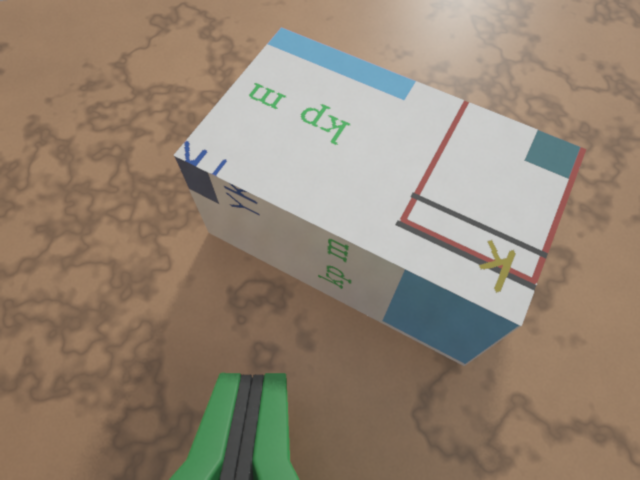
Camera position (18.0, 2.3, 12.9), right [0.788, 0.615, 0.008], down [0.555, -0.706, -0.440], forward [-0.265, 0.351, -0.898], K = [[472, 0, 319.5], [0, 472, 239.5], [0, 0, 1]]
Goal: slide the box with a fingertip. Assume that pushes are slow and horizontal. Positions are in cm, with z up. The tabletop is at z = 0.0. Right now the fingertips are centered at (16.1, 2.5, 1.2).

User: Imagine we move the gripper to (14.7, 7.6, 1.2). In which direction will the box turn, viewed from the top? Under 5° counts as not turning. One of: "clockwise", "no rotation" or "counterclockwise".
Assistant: clockwise

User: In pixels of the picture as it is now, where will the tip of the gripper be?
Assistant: (338, 223)
